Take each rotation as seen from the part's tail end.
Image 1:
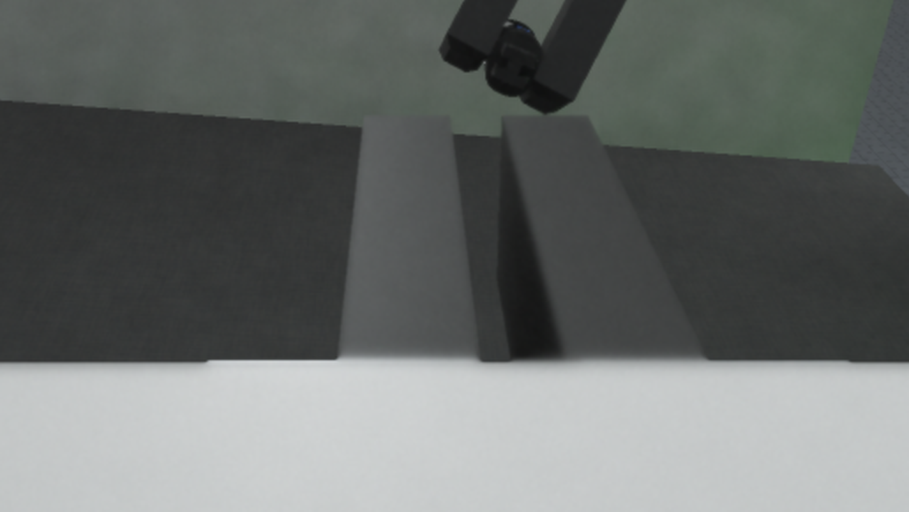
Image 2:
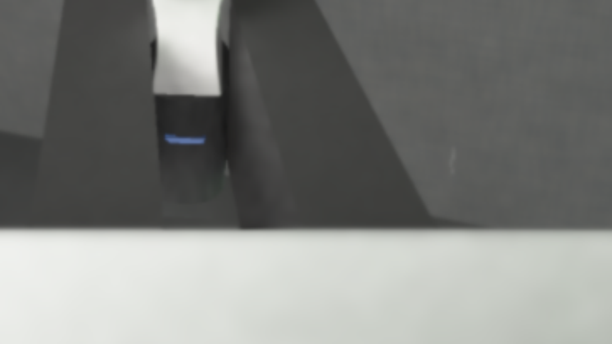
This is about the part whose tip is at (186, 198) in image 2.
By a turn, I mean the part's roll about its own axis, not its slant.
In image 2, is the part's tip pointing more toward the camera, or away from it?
away
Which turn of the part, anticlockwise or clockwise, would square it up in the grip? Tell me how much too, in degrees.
5 degrees anticlockwise
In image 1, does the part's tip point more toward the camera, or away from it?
toward
